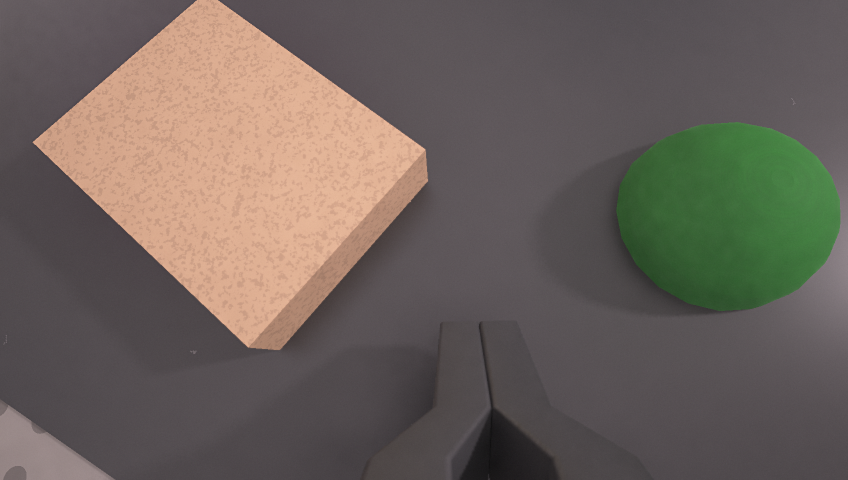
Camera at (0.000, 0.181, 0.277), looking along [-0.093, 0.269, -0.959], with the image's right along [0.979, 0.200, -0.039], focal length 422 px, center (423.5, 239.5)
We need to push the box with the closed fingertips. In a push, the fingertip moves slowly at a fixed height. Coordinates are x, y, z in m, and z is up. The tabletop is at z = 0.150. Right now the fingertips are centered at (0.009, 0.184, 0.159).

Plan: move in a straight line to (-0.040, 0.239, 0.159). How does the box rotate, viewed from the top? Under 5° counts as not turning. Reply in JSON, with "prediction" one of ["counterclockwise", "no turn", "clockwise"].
{"prediction": "counterclockwise"}

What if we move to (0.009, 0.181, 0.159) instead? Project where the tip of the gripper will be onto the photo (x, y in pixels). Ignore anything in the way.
(476, 367)
